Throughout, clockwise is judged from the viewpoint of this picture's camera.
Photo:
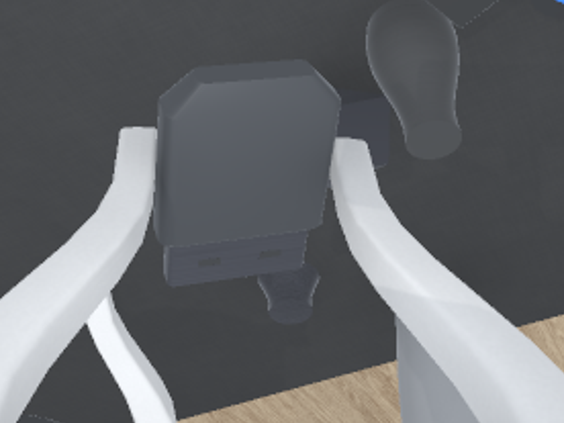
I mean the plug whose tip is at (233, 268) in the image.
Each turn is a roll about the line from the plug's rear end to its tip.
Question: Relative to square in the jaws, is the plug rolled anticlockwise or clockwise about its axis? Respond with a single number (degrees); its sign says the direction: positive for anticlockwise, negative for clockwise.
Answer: 15
